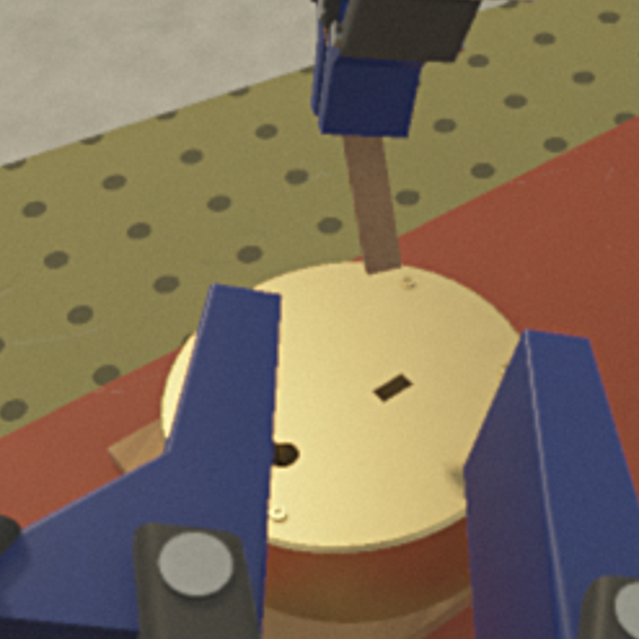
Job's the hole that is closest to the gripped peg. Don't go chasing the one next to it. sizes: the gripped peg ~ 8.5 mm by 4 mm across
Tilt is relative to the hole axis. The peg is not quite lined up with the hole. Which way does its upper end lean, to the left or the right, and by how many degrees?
To the left, 3°

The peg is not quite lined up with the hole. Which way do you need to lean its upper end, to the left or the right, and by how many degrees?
To the right, 3°

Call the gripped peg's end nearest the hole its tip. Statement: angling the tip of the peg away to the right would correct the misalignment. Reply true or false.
false

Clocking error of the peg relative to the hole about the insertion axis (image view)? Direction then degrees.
CW 24 deg

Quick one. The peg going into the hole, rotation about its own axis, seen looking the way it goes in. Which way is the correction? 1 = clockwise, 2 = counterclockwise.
2

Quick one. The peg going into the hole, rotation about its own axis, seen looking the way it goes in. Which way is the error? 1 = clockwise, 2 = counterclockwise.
1

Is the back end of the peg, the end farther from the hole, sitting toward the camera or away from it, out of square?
Away from it
